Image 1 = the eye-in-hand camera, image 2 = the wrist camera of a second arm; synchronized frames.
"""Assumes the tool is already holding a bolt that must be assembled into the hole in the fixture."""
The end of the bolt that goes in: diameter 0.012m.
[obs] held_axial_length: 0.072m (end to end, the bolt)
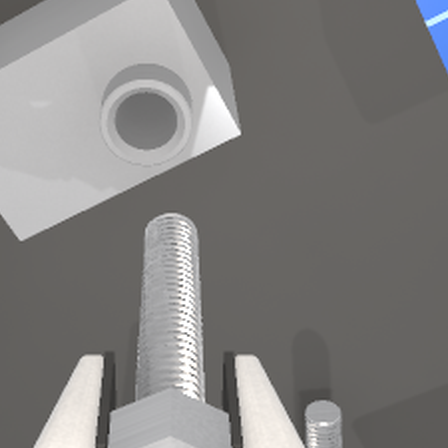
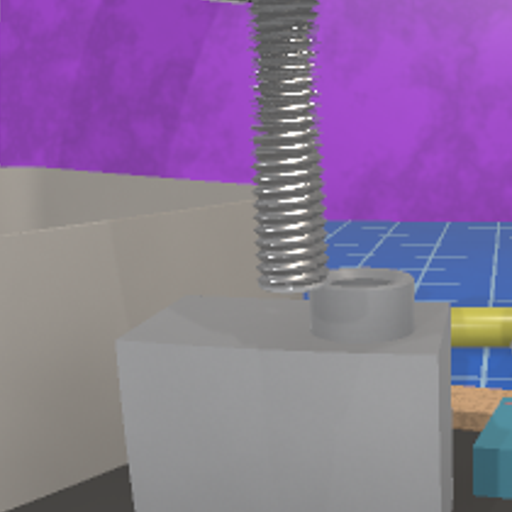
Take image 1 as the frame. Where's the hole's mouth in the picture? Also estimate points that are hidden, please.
(145, 124)
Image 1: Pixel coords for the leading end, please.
(171, 234)
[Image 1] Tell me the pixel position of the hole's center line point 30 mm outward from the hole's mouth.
(142, 191)
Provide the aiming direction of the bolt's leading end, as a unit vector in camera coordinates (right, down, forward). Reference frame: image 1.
[0.01, -0.51, 0.86]
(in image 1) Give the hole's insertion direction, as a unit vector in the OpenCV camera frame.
[0.00, -0.48, 0.88]
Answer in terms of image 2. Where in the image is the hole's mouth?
(361, 277)
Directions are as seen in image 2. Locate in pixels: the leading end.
(294, 285)
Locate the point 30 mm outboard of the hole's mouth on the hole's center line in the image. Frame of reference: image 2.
(359, 115)
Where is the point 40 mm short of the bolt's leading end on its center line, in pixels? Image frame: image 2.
(283, 32)
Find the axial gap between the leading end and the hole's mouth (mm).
4 mm
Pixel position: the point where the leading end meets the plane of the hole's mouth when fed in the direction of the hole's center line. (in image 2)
(294, 306)
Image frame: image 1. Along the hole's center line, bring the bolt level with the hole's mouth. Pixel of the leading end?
(171, 226)
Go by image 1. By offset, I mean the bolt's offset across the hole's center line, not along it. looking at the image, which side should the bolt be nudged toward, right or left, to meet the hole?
left
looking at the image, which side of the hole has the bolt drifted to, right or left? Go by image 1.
right
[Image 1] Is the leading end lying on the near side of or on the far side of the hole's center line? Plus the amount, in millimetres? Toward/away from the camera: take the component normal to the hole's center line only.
far side, 25 mm
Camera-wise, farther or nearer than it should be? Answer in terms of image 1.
Farther
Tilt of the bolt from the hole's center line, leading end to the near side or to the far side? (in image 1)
near side
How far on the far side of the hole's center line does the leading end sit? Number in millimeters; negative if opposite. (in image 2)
-23
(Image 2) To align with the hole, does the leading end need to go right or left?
right
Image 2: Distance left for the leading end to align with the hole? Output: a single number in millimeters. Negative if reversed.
-12
